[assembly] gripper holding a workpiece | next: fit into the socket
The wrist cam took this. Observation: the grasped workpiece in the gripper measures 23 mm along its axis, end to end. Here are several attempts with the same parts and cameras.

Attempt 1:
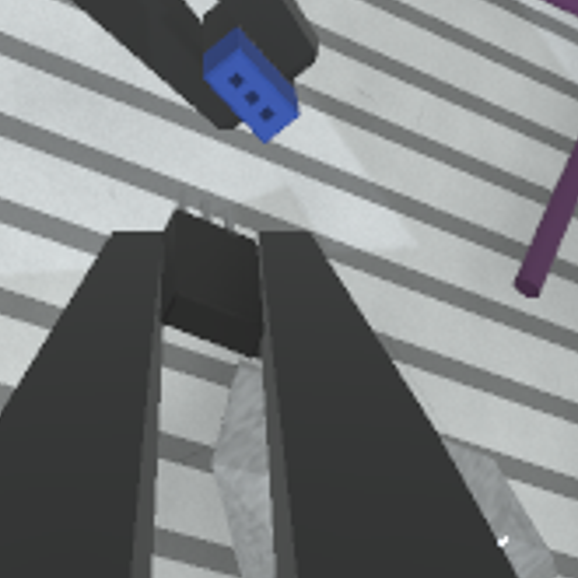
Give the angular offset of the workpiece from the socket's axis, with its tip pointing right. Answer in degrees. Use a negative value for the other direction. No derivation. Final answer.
-2

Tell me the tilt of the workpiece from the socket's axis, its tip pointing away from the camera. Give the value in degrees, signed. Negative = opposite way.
-3

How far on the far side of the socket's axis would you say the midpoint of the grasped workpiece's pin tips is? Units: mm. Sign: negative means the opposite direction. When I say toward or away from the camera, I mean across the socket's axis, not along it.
7.0
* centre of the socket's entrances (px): [251, 97]
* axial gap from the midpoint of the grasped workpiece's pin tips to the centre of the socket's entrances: 10.9 mm

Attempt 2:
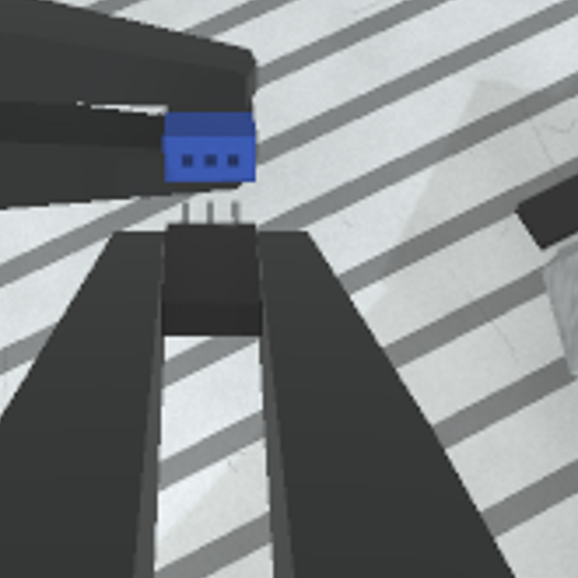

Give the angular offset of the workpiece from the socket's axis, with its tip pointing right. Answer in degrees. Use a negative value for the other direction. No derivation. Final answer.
0

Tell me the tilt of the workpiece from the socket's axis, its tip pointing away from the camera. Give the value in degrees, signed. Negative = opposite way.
0

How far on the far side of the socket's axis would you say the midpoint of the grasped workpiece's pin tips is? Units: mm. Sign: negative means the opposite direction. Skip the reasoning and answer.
0.0
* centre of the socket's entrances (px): [210, 160]
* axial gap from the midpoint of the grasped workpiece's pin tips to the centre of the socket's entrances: 11.5 mm

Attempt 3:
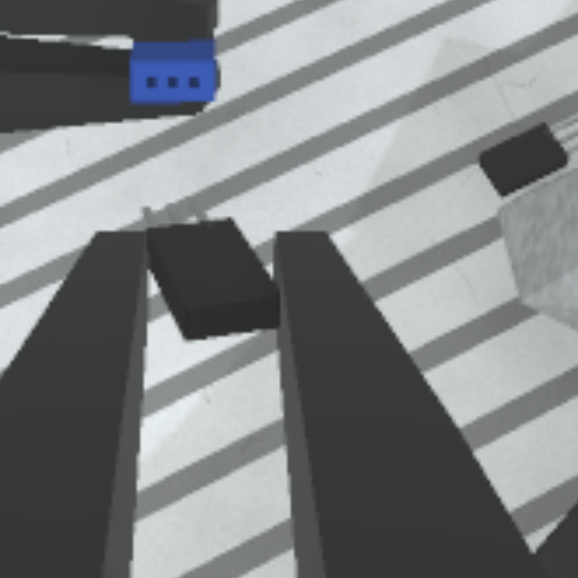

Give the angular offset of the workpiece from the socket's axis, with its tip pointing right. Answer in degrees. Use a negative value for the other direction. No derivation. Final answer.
-16

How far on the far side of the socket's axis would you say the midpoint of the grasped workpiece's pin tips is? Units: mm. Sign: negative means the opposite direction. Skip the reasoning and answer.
4.1
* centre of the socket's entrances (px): [172, 83]
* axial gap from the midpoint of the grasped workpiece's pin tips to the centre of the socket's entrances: 25.5 mm
